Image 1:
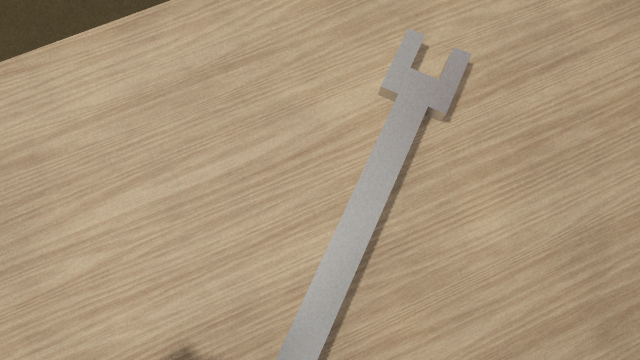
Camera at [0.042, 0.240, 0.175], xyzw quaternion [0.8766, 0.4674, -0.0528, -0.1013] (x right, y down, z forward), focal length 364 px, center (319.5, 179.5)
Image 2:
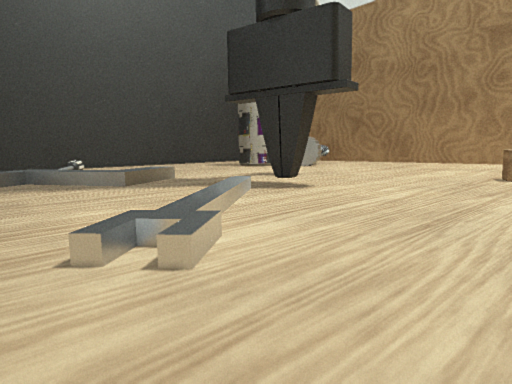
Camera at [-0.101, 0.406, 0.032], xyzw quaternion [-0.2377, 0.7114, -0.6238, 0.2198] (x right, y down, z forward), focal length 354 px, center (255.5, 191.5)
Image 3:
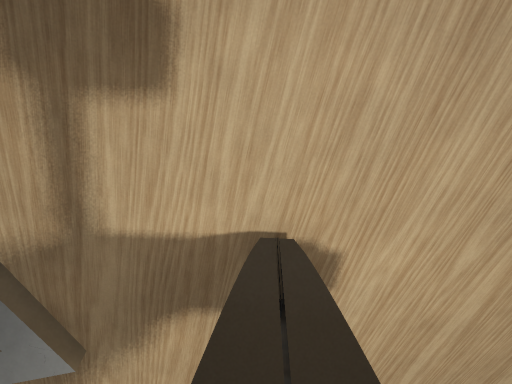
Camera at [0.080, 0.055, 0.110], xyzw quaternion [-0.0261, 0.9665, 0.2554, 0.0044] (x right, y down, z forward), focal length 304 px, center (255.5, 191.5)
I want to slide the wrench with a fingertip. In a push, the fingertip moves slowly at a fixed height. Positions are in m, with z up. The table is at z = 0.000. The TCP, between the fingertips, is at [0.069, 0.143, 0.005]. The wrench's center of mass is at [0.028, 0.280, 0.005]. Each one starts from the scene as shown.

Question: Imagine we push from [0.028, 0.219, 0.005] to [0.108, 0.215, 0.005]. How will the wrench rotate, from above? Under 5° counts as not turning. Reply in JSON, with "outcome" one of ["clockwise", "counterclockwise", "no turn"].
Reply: {"outcome": "counterclockwise"}

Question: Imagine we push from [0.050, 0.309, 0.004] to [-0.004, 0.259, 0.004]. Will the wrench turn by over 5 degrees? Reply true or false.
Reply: true

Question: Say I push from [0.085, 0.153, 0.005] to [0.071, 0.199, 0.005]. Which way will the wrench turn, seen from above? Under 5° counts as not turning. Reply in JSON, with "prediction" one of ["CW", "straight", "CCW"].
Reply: {"prediction": "straight"}
